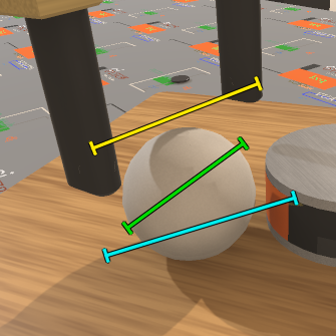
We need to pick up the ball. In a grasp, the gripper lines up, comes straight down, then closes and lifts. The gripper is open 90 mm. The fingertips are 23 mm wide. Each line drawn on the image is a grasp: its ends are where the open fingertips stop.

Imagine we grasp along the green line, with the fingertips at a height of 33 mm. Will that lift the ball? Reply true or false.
true
